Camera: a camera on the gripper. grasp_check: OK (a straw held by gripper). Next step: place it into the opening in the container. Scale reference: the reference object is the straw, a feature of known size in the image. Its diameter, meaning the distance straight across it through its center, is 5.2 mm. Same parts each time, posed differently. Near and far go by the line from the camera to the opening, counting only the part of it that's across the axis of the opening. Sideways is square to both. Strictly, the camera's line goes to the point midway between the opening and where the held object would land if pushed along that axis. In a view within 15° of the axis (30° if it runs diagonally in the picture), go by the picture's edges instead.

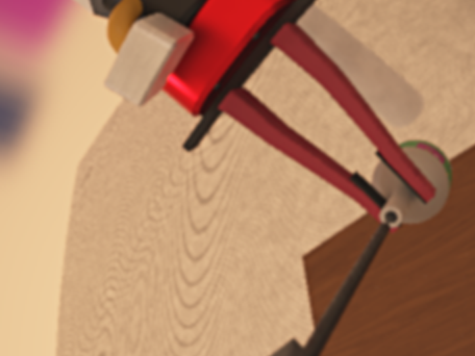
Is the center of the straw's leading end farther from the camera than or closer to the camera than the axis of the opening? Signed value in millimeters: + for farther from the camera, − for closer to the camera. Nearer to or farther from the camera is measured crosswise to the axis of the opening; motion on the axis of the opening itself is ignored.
-0.2

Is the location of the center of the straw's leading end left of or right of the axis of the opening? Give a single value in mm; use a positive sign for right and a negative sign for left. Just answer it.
0.0
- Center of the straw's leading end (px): (385, 227)

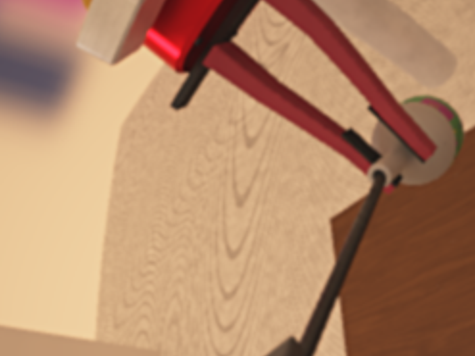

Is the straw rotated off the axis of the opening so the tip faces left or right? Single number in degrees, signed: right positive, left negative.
-6.1

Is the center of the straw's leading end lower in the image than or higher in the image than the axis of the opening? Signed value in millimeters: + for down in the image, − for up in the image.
+1.0

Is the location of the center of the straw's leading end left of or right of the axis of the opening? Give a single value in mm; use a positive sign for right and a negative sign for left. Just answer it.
+1.2
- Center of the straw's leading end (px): (380, 179)

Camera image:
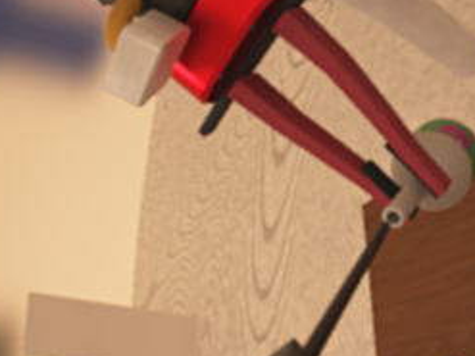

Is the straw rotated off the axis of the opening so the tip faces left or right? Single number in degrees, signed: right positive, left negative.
-3.0

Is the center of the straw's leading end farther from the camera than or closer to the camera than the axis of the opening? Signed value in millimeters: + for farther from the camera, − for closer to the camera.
+1.1

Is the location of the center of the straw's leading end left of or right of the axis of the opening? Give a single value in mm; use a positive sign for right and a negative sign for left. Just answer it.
-0.3
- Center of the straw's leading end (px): (385, 226)

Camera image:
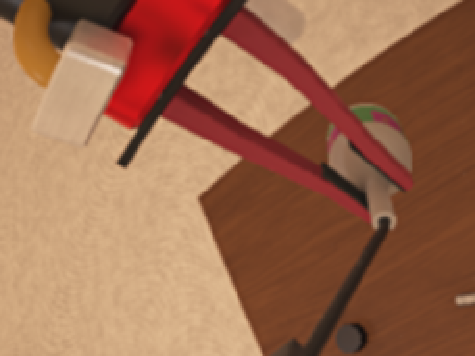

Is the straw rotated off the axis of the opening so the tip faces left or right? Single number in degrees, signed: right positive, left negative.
+13.9

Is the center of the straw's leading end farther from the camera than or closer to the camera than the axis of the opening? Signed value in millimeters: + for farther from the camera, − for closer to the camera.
+0.3

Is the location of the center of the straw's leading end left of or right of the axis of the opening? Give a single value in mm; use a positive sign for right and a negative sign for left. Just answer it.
-0.1
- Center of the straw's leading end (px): (385, 226)

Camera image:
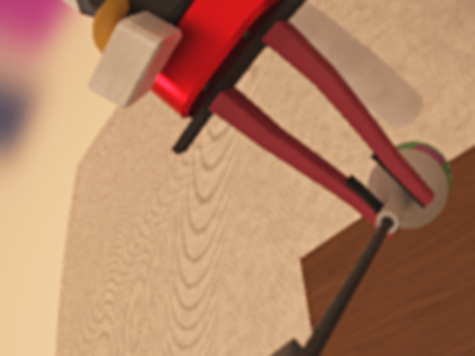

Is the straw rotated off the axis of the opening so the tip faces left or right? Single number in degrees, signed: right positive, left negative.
0.0

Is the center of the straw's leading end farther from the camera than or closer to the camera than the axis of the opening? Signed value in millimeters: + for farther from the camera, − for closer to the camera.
0.0

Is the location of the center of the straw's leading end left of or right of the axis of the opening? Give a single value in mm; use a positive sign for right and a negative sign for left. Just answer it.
0.0
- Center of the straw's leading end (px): (385, 226)

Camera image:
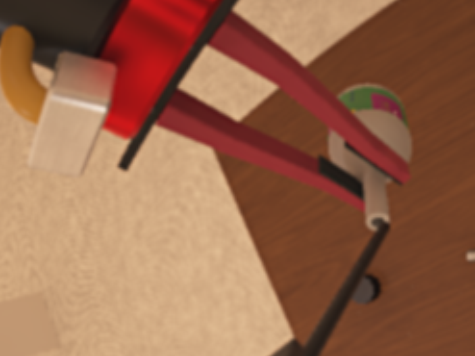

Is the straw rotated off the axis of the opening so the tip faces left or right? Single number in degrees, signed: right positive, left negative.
+12.5

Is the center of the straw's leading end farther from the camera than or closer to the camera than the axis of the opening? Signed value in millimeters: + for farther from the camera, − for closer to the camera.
-3.4

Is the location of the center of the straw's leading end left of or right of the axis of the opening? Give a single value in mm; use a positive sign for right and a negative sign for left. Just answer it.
+2.9
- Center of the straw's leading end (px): (385, 226)

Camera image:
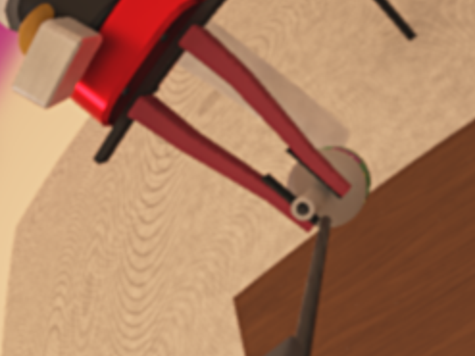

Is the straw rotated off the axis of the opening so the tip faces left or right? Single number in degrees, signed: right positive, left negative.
-5.7

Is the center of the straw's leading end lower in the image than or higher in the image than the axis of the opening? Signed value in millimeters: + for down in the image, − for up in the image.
+5.2

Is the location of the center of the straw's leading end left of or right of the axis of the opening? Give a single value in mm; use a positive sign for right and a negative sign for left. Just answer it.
+10.8
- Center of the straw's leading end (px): (325, 220)

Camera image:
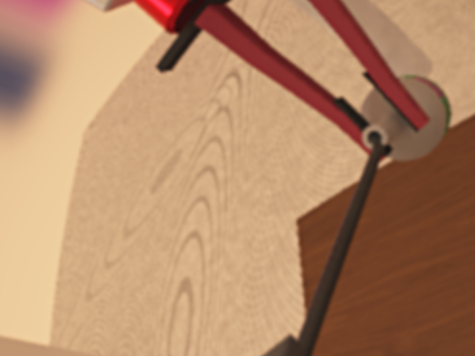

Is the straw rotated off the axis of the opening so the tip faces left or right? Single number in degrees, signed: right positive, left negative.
-2.7

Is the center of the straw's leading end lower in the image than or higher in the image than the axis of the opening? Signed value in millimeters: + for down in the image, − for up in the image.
+3.3

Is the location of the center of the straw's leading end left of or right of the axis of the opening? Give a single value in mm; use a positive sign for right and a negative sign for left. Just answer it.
+2.7
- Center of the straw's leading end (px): (378, 147)
